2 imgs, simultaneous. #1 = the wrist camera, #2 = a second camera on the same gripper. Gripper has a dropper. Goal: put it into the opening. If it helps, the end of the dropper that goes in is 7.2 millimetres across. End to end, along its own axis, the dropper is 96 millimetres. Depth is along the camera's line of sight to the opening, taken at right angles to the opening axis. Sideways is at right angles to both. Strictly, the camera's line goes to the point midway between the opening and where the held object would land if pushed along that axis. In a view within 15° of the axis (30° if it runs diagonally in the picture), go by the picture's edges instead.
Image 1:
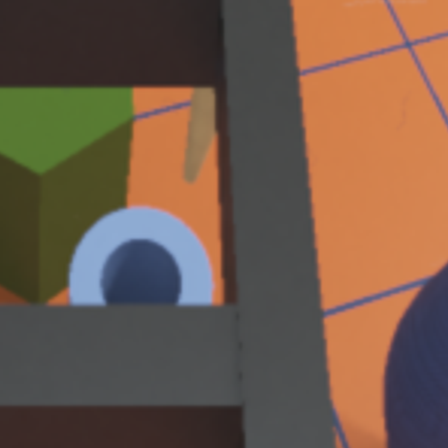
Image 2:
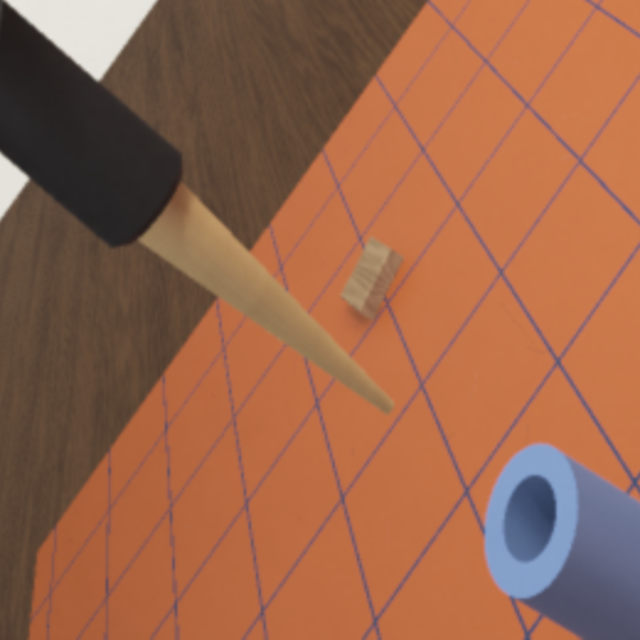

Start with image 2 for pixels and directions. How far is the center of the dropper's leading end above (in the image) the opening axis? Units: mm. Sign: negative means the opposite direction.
1.9
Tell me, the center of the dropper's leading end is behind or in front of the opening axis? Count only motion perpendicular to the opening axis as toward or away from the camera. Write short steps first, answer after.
Image 2: tip at (389, 407), opening at (529, 517)
Image 1: tip at (189, 176), opening at (141, 281)
Let g be the gap along the axis, d the offset away from image 2's camera, and s the offset downward in image 2
s ≈ -1.9 mm
In image 2 it looks 16.1 mm out along the axis: 0.79 g + 0.61 d = 16.1
In image 1 it looks 3.5 mm across the axis (right is positive): -0.74 d - 0.67 s = 3.5
Solving: g = 22.7 mm, d = -3.0 mm
=> in front
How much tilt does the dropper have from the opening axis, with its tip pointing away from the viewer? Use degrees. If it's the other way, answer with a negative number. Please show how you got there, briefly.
If it were straight, the dropper would be seen about 59° from end-on
It's seen about 60° from end-on
Its back end leans 60 - 59 = 1° away from the viewer, so its tip points toward the viewer
=> -1
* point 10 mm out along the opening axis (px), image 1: (146, 233)
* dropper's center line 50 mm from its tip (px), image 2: (37, 105)
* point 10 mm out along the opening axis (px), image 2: (460, 474)
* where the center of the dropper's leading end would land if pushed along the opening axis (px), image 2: (552, 509)
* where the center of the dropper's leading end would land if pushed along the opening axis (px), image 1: (174, 293)
